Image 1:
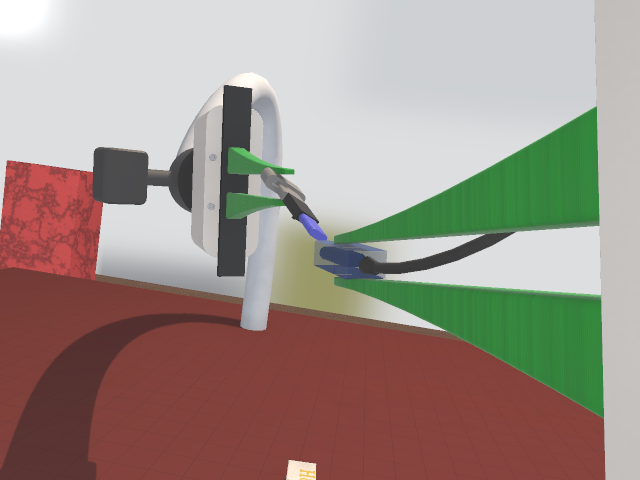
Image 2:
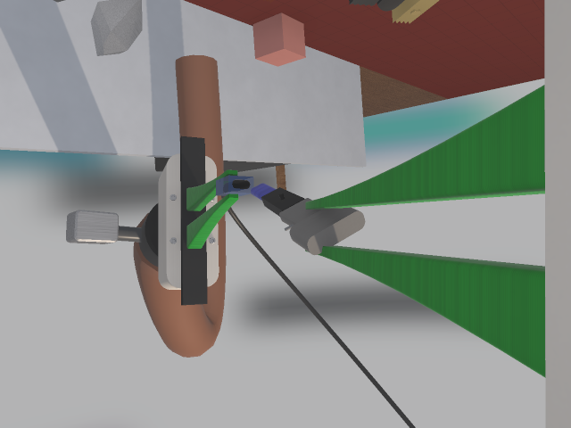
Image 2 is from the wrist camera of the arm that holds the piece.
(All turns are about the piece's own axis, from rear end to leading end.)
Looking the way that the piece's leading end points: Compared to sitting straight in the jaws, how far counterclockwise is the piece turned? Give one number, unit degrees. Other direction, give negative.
30
